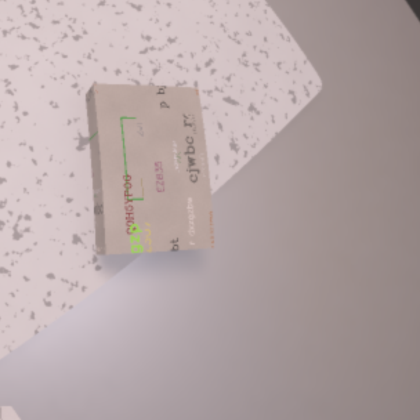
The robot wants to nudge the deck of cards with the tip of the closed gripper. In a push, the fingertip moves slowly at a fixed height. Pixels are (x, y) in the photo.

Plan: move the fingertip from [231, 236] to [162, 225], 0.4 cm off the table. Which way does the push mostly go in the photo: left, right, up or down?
left

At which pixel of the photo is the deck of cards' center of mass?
[151, 168]

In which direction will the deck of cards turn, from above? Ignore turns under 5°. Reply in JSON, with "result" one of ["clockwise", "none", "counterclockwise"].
{"result": "clockwise"}
